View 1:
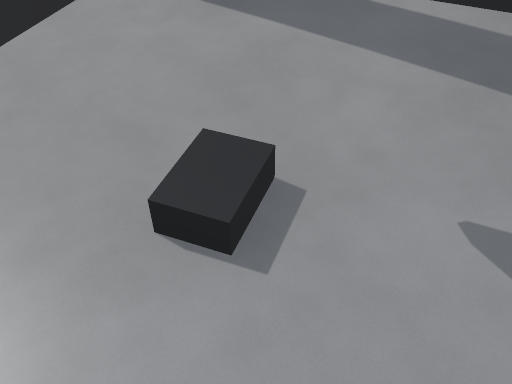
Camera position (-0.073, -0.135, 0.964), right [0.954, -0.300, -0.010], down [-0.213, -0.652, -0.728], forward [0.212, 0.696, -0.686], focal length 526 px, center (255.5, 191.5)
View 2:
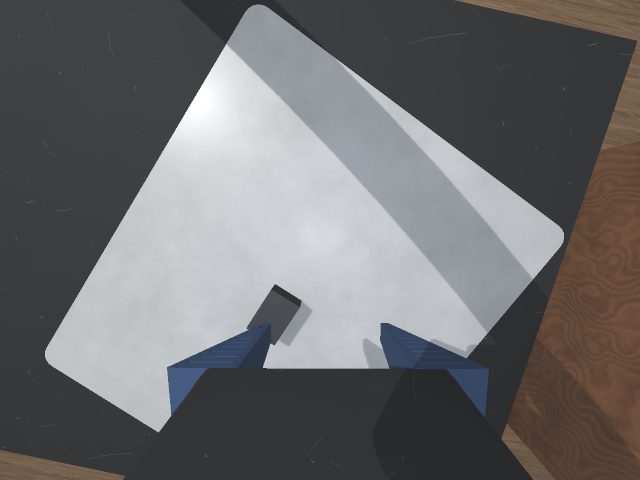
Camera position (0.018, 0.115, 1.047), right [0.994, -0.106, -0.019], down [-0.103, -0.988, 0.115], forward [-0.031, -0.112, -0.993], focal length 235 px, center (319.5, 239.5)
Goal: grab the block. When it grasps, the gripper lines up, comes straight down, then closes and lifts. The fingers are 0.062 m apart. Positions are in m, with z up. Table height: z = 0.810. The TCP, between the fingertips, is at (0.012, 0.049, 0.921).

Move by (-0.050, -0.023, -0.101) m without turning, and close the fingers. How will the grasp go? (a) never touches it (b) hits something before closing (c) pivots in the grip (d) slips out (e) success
e
